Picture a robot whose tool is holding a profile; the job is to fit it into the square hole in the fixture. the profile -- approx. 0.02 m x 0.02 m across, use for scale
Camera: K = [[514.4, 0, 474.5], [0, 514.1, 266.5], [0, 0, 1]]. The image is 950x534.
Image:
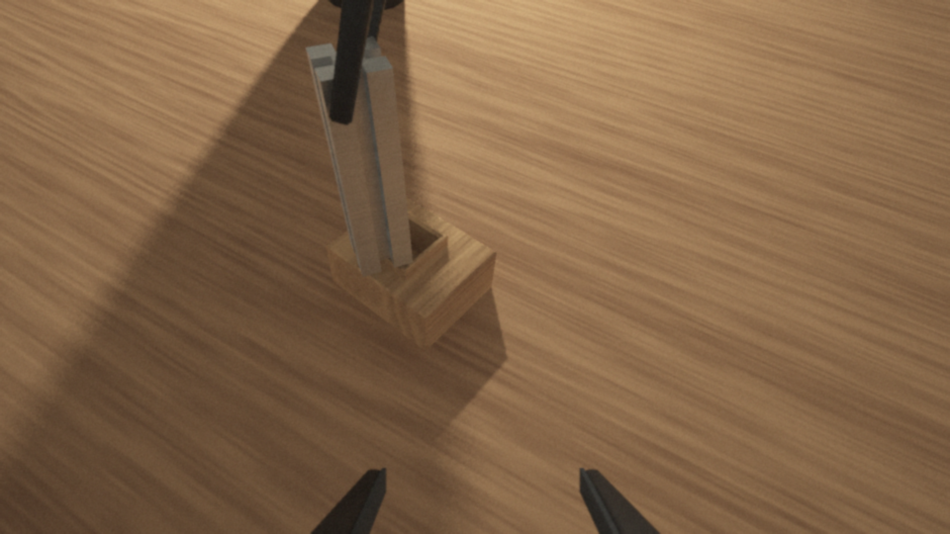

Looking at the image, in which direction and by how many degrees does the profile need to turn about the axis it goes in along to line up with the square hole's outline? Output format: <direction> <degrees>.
counterclockwise 28.8
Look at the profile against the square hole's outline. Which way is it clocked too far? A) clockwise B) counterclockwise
A
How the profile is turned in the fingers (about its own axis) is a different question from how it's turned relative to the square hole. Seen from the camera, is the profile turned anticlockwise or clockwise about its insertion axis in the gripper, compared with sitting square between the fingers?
Anticlockwise
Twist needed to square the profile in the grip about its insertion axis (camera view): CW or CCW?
CW
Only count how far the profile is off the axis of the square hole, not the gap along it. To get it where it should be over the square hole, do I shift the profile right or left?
right
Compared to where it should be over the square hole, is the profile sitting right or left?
left
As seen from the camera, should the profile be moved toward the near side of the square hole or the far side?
far
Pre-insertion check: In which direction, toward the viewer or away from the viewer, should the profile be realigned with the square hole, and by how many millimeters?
Away from the viewer, 9.3 mm
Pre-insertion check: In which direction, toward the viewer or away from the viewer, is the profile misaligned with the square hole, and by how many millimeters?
Toward the viewer, 9.3 mm
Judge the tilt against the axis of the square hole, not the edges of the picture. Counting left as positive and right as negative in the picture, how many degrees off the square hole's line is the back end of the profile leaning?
2.4°
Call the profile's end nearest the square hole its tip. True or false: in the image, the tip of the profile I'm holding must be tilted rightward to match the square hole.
False
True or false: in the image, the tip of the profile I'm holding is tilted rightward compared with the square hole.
True
